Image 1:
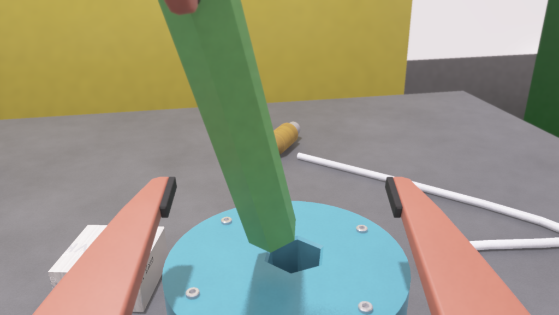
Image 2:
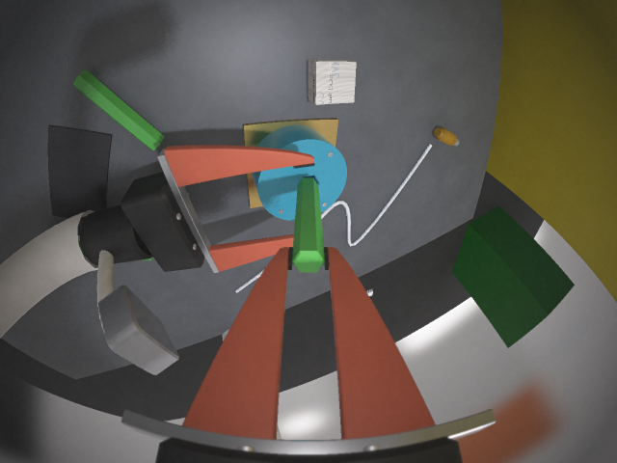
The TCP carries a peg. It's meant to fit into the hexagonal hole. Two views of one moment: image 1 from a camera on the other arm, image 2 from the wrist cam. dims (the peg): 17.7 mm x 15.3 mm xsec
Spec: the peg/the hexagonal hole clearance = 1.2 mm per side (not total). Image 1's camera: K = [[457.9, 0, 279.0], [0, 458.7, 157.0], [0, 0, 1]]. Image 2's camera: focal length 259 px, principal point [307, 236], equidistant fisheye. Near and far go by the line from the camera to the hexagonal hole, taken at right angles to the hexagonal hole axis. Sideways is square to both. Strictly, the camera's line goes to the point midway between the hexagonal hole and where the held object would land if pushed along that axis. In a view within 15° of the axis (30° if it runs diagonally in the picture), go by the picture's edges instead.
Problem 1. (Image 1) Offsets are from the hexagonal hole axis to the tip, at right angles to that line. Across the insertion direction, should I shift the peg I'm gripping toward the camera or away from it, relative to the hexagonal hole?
I should shift it away from the camera.

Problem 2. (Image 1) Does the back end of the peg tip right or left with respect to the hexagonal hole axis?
Left

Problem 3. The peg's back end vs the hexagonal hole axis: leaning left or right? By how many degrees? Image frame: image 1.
Left, 10°

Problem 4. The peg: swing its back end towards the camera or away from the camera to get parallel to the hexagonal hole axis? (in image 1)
Away

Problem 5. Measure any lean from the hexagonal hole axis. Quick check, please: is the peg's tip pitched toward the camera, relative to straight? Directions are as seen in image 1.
No

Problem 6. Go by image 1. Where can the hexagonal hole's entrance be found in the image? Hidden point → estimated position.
[294, 253]

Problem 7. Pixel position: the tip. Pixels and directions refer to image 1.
[273, 232]

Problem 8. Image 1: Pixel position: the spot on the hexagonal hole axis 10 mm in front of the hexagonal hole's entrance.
[294, 229]

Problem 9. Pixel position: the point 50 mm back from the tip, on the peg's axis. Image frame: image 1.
[236, 114]

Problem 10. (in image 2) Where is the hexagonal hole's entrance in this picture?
[308, 185]

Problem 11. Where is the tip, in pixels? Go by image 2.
[308, 185]

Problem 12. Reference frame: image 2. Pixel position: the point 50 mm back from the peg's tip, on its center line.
[308, 216]

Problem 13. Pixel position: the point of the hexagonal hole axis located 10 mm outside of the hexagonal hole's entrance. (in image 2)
[312, 191]

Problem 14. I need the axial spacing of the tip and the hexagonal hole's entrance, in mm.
11 mm

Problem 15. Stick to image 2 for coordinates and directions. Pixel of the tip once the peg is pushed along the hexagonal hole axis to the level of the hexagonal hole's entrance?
[303, 179]

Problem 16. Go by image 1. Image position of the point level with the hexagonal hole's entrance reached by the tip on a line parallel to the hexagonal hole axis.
[273, 259]
